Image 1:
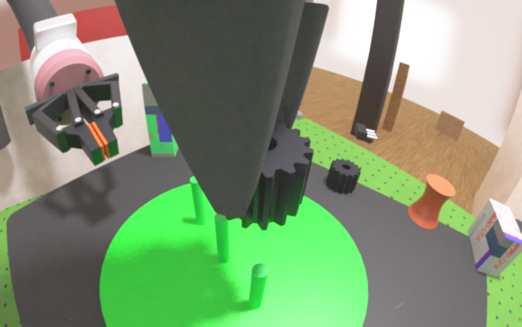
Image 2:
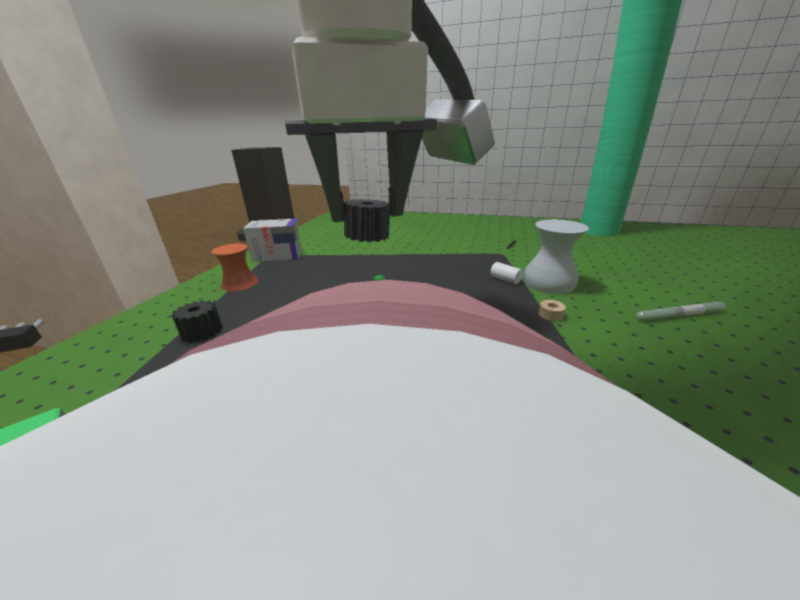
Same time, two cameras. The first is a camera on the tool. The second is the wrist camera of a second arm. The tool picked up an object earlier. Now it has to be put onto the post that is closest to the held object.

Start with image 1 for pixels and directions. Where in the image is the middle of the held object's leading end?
[259, 195]
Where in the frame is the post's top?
[260, 270]
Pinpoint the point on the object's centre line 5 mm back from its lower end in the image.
[259, 185]
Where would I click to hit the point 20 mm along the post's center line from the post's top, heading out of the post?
[264, 244]
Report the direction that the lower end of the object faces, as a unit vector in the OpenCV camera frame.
[-0.05, 0.79, 0.61]
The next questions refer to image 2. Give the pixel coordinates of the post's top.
[379, 277]
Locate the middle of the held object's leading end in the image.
[366, 236]
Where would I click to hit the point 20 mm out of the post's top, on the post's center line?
[377, 253]
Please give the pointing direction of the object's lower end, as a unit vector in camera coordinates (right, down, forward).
[-0.06, 0.89, 0.45]
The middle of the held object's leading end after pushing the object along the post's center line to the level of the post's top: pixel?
[370, 282]
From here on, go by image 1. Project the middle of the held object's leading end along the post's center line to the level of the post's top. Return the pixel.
[253, 252]
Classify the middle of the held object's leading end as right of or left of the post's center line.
left
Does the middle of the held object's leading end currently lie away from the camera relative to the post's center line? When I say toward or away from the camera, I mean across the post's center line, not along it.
yes
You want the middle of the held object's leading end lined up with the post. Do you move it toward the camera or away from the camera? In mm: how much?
10 mm toward
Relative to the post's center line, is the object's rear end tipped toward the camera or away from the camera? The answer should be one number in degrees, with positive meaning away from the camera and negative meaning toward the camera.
-5
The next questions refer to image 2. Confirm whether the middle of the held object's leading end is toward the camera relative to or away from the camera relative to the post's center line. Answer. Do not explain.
toward
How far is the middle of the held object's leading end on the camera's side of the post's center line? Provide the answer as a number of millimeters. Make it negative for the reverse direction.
8
